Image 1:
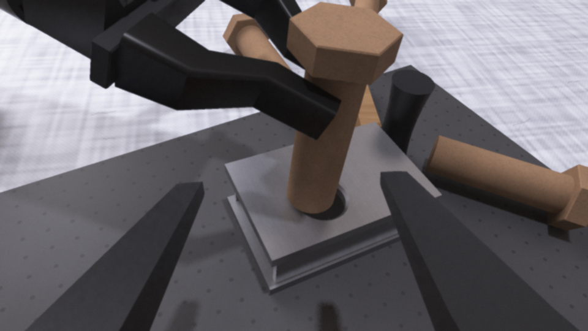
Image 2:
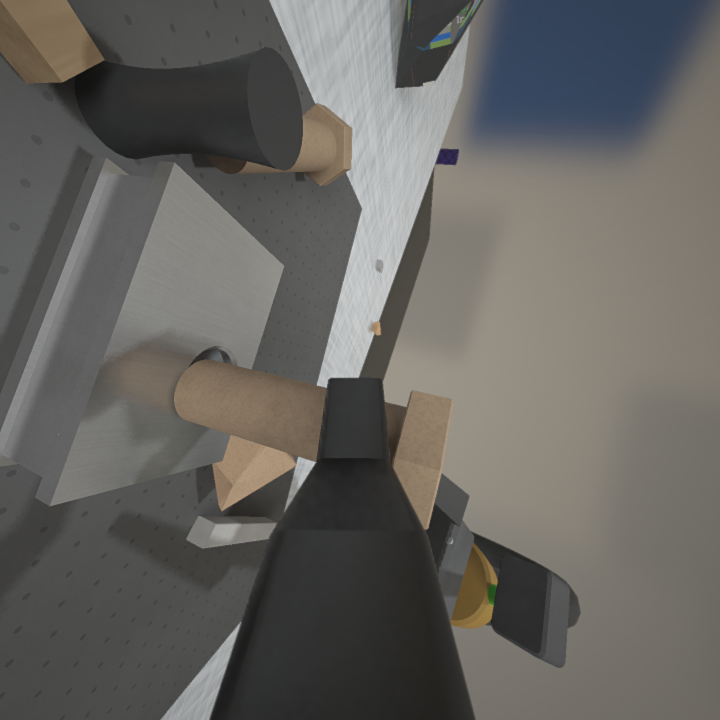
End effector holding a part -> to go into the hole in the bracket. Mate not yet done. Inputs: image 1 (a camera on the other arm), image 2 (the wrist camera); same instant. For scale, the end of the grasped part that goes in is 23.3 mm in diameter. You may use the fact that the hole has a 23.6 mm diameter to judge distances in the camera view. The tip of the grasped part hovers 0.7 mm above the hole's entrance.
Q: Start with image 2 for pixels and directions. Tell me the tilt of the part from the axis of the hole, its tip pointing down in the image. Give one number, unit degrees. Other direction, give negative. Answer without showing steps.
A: 3
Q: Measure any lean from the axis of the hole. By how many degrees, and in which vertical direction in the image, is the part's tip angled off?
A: 3° down
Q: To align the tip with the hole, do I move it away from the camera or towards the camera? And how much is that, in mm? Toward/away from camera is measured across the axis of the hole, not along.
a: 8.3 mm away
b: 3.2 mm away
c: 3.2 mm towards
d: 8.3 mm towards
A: b
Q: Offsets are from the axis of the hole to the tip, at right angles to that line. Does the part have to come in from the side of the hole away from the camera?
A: No
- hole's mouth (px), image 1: (322, 198)
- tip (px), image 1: (310, 194)
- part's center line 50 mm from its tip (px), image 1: (328, 112)
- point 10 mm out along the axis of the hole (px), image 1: (324, 185)
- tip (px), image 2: (202, 390)
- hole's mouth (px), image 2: (212, 379)
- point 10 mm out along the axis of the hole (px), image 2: (234, 386)
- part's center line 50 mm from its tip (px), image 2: (325, 424)
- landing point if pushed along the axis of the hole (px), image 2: (201, 389)
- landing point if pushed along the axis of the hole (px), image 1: (310, 195)
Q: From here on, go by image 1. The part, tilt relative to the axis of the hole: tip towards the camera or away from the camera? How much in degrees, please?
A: towards, 2°
